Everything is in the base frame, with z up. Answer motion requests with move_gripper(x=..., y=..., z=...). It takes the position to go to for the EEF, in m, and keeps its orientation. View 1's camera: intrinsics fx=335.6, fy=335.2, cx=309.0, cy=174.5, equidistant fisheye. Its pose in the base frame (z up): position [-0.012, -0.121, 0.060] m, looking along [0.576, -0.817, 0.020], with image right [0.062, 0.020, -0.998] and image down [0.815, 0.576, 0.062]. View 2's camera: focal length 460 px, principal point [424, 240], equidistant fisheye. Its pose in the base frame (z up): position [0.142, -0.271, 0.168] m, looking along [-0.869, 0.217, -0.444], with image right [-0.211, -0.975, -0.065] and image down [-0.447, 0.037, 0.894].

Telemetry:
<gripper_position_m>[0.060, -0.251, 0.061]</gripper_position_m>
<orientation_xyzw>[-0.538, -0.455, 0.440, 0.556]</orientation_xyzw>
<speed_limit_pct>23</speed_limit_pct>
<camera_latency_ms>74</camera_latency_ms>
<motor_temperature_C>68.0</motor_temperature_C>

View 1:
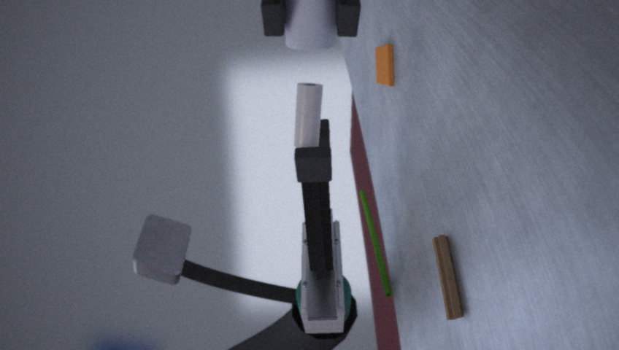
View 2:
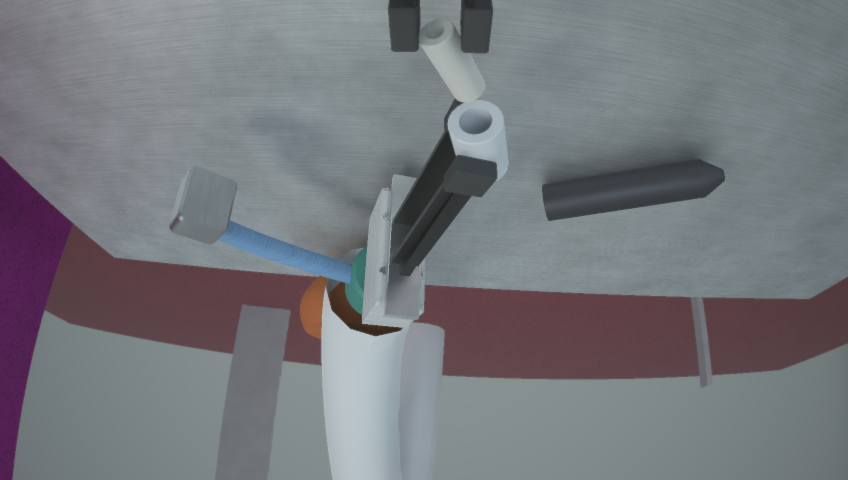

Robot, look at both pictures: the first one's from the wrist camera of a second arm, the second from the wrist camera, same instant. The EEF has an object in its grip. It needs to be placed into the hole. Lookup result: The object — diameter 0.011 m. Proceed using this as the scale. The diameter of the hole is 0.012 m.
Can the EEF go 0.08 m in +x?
move_gripper(x=0.140, y=-0.251, z=0.061)
